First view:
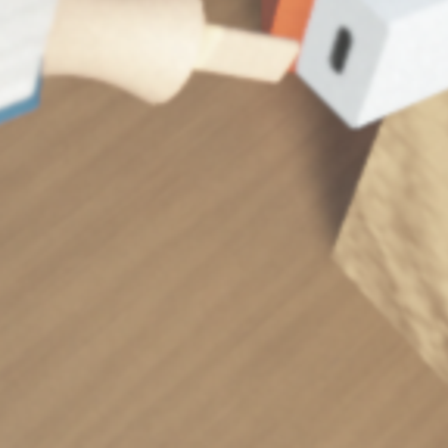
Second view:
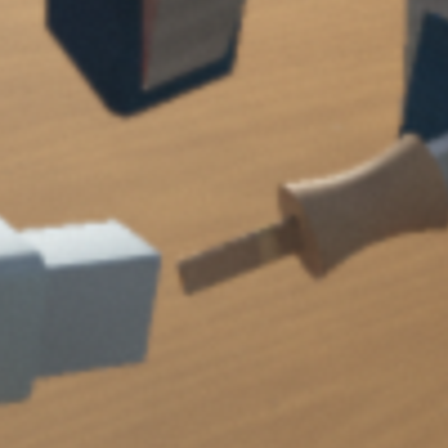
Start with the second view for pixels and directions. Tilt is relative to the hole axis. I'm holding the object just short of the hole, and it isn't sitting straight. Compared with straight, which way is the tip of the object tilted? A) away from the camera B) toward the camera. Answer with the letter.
A
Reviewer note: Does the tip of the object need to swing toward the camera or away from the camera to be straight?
The tip needs to swing 23° toward the camera.
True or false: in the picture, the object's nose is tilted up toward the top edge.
False
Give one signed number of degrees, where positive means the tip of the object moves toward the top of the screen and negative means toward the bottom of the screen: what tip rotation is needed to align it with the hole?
14
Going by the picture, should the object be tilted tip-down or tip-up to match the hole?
tip-up
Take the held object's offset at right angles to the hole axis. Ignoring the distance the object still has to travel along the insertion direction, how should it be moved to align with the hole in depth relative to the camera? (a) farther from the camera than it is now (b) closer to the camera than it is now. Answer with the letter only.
a
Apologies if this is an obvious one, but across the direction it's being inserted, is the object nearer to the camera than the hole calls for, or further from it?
nearer
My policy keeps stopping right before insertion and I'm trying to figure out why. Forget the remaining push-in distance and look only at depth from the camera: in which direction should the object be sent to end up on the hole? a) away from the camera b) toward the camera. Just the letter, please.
a
